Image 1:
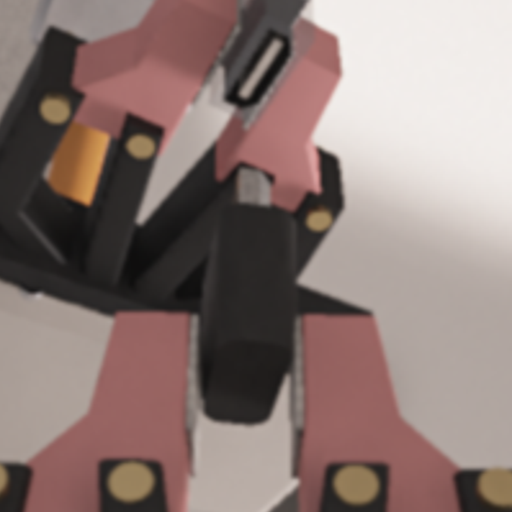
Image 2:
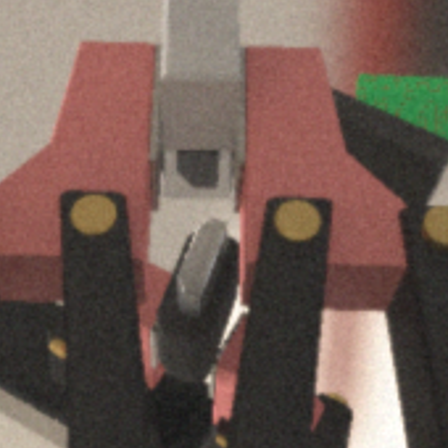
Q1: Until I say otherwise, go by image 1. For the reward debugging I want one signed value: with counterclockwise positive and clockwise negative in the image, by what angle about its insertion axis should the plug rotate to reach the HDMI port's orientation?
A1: -19°

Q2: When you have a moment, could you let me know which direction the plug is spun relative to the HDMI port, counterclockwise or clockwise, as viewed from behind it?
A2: Counterclockwise

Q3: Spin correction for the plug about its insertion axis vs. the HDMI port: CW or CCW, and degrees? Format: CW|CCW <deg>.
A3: CW 19

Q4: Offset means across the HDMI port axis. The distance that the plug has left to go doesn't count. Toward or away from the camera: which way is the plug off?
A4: Away from the camera

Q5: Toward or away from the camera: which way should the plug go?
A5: Toward the camera

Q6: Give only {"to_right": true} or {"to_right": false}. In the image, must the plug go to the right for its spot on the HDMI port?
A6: {"to_right": true}

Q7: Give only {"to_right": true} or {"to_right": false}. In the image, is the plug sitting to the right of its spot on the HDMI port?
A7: {"to_right": false}

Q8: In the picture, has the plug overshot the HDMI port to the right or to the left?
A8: It has overshot to the left.
